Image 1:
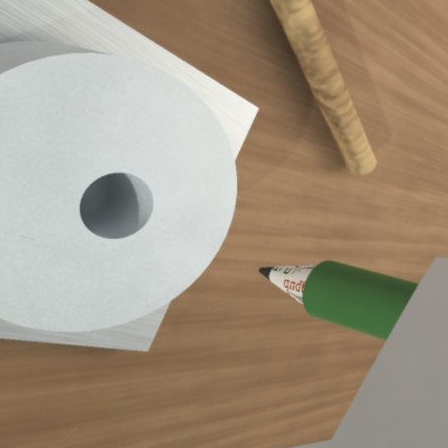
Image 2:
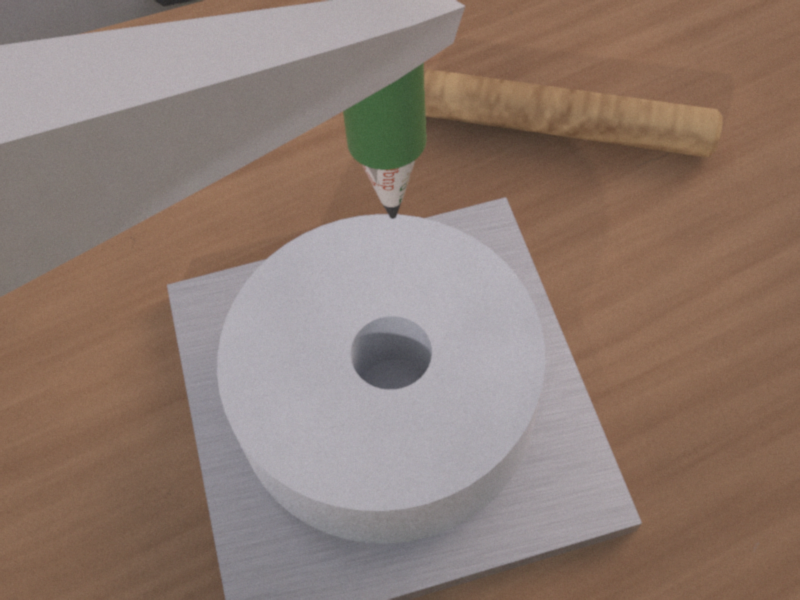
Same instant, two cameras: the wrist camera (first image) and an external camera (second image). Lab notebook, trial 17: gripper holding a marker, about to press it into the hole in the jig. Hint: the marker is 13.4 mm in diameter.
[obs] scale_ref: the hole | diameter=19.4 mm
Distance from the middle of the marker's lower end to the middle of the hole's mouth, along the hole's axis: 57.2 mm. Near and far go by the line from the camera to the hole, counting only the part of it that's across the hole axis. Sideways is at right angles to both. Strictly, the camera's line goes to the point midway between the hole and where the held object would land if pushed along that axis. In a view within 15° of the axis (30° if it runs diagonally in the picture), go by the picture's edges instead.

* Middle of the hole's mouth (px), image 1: [118, 206]
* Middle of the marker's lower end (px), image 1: [261, 270]
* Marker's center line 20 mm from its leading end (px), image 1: [323, 288]
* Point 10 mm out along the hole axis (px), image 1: [138, 214]
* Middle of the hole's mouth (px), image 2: [391, 352]
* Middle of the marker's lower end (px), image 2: [393, 216]
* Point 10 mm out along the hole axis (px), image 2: [389, 332]
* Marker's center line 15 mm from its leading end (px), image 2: [388, 161]
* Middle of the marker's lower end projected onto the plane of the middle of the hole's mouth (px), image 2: [404, 351]
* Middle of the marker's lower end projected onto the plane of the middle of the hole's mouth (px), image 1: [127, 211]
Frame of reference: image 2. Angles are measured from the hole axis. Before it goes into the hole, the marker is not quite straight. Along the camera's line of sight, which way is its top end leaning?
Away from the camera
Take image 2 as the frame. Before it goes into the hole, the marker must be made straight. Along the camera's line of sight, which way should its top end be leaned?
Toward the camera
